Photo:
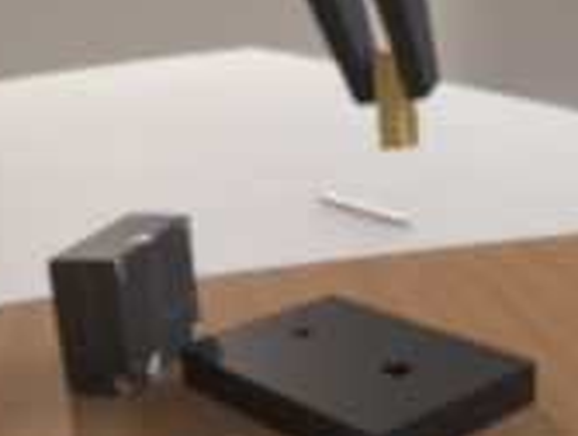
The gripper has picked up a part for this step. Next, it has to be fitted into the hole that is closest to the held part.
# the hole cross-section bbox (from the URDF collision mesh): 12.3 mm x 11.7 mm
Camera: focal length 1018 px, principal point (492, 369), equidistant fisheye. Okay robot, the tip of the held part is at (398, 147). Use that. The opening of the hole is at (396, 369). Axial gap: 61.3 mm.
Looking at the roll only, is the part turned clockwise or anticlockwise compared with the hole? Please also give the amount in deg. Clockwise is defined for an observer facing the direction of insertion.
Hard to tell from this view: probably between 19° clockwise and 21° anticlockwise. A closer look or another angle would help.
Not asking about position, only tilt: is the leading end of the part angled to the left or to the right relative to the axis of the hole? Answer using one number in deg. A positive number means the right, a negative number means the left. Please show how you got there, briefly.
Leading end at (398, 147)
20 mm back along its center line: (394, 71)
If it were straight, that would be at (396, 70)
The difference has a component of 3.0 px to the left
At about 3.95 px/mm, that's 3.0 / 3.95 = 0.8 mm
Its rear end leans asin(0.8 / 20) = 2° that way, so its leading end points to the right
So: 2
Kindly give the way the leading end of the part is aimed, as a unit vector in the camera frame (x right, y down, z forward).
[0.04, 0.90, 0.43]
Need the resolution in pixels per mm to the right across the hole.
3.6
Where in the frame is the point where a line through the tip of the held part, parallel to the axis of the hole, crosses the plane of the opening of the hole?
(406, 365)
